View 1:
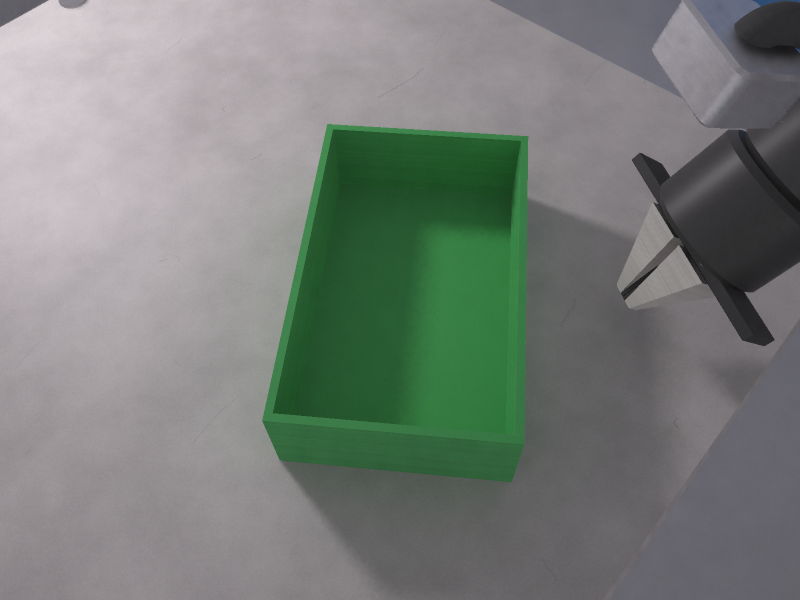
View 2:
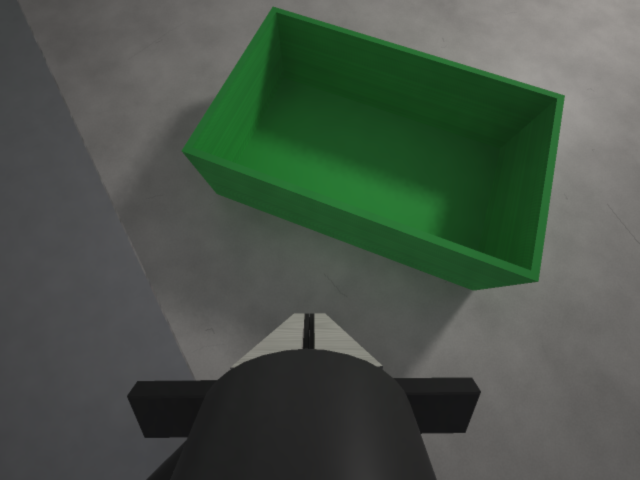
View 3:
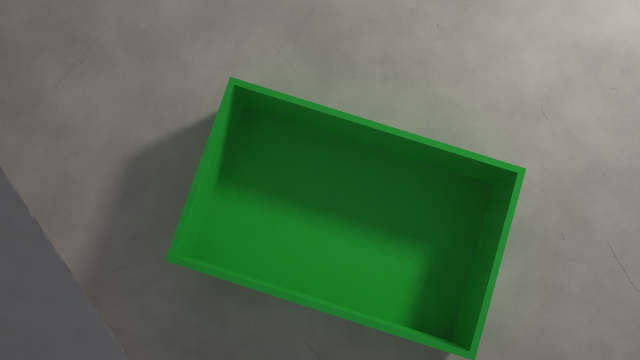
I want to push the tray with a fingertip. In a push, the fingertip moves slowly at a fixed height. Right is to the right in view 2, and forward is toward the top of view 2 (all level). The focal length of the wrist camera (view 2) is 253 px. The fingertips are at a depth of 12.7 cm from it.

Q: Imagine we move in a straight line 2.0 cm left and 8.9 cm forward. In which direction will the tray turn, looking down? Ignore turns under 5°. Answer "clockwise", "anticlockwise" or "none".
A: clockwise

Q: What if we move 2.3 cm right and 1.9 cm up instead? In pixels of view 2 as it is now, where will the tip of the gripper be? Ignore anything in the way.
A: (362, 317)

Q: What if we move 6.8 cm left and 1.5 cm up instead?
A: (153, 317)

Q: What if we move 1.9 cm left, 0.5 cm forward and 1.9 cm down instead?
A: (277, 307)

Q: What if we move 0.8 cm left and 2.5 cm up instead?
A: (289, 318)

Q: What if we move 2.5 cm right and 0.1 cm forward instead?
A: (359, 315)

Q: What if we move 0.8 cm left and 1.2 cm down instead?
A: (296, 316)
